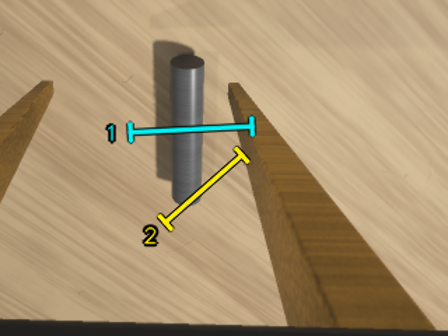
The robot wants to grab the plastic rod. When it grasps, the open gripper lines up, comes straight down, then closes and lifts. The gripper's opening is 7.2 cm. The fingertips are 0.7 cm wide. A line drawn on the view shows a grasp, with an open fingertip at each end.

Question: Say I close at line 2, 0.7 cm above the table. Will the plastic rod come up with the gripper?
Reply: No
